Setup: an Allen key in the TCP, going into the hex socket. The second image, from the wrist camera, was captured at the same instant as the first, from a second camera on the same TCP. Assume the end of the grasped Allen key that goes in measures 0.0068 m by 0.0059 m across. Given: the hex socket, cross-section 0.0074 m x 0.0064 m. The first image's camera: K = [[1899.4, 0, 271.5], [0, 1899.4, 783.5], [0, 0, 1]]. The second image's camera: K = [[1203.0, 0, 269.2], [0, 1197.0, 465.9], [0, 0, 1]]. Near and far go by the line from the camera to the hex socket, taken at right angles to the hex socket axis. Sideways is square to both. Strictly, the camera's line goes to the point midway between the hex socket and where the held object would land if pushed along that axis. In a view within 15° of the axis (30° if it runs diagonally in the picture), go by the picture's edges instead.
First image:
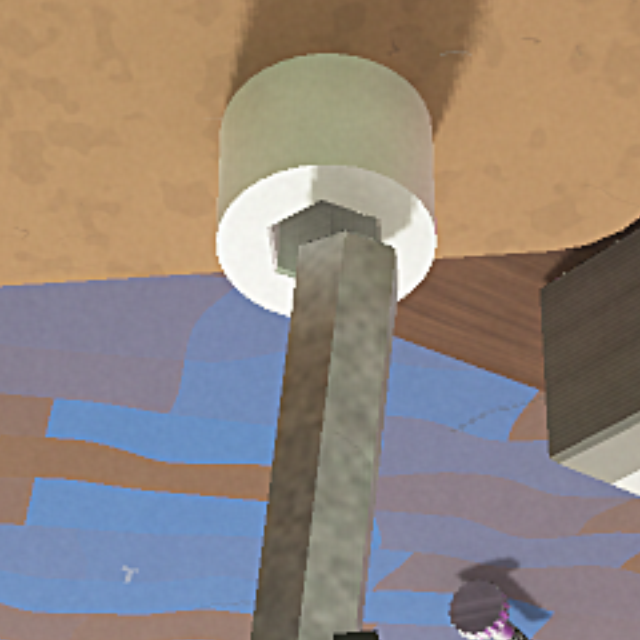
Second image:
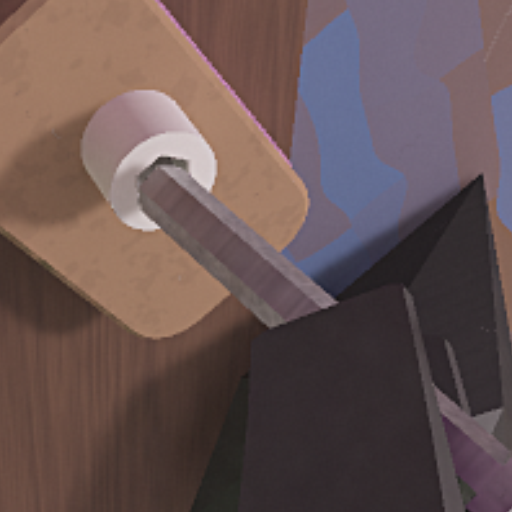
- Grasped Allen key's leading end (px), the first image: (350, 257)
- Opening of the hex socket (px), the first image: (326, 246)
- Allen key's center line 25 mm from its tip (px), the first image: (307, 634)
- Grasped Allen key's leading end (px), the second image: (158, 187)
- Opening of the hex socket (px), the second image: (164, 182)
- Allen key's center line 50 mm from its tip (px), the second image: (457, 452)
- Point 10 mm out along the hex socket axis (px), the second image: (199, 232)
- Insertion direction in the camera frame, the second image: [-0.45, -0.70, 0.55]
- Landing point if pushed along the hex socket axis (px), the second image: (152, 179)
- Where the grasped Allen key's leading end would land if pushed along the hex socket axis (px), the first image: (350, 237)
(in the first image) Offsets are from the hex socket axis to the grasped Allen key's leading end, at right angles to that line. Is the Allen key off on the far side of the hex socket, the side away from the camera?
No
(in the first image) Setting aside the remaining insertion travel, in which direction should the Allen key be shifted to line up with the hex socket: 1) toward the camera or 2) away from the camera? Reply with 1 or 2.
2
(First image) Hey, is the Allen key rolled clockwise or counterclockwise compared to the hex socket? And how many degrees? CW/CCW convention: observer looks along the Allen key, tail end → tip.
0°
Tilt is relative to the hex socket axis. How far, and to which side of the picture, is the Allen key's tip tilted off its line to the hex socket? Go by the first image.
6° to the right
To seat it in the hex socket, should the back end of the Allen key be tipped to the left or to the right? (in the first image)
right
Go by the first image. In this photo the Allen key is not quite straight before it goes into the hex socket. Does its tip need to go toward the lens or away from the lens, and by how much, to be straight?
Away from the lens, 10°
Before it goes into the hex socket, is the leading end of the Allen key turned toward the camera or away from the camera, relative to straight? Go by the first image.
toward
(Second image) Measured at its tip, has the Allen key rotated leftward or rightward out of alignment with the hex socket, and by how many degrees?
Leftward, 10°
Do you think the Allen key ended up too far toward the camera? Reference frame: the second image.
Yes
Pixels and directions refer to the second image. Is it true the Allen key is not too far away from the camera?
Yes
